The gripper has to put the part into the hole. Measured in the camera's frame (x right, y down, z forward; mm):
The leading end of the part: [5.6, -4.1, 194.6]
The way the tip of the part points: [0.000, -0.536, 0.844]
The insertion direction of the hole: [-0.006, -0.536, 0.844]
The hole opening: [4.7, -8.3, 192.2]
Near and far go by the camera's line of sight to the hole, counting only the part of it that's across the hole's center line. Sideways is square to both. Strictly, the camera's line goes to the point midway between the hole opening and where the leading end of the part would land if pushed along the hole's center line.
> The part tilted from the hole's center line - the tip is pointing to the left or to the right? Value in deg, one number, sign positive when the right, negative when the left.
0
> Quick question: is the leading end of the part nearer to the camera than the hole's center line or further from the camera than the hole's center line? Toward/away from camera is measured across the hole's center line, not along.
Further
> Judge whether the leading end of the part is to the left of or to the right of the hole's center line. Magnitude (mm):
Right, 0.6 mm
